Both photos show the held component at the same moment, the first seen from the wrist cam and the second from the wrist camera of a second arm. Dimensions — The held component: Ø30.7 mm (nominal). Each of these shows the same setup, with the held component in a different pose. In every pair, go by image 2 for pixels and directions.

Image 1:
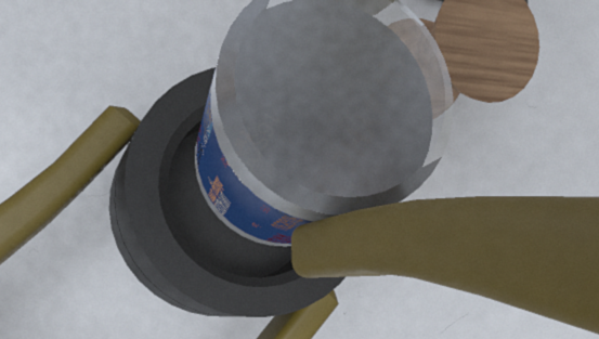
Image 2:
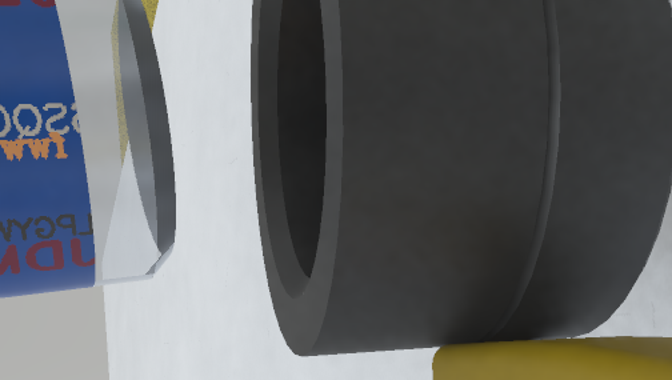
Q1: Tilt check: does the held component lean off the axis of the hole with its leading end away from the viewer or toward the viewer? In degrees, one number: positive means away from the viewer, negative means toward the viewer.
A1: +7

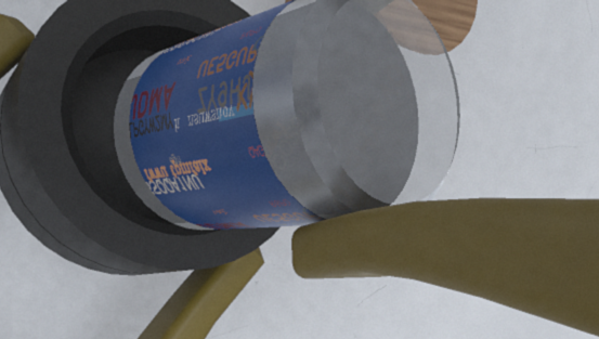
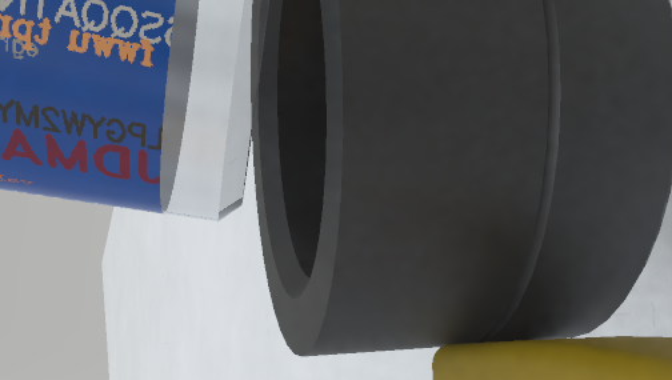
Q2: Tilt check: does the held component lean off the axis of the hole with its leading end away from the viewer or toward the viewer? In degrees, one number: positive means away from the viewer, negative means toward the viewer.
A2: -8

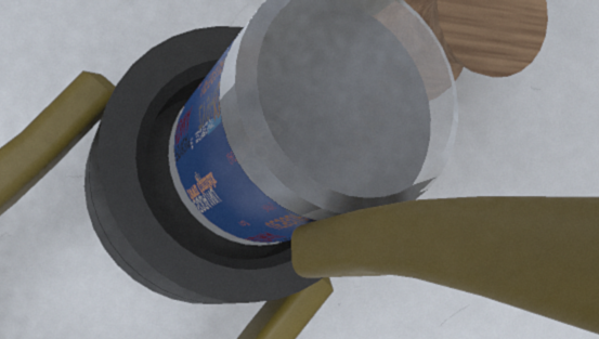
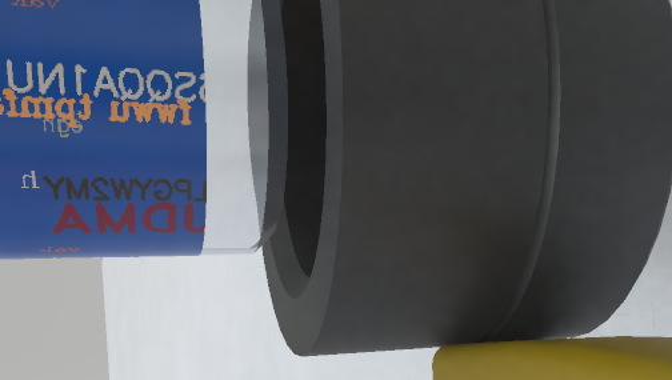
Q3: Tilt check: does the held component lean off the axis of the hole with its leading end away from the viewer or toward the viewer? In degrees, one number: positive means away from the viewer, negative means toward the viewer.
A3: 0

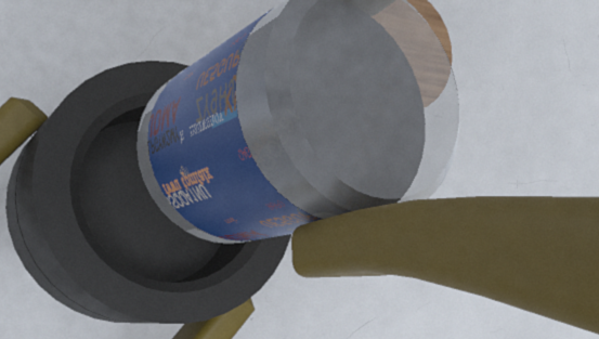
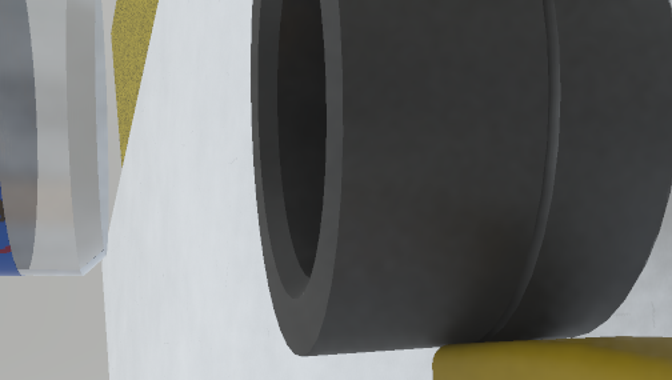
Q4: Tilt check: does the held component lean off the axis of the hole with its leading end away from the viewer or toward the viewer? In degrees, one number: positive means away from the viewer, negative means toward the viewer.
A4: -2
